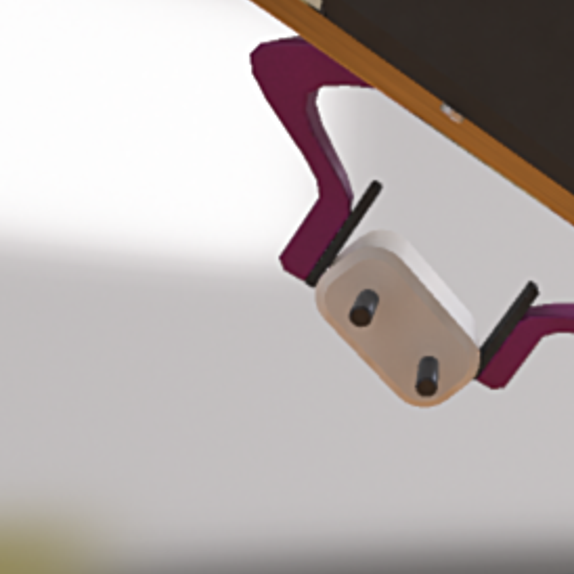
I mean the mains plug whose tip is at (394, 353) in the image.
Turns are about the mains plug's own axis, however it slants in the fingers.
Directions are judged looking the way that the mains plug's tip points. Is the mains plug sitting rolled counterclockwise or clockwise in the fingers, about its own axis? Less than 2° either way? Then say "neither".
Counterclockwise
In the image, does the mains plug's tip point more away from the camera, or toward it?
Toward
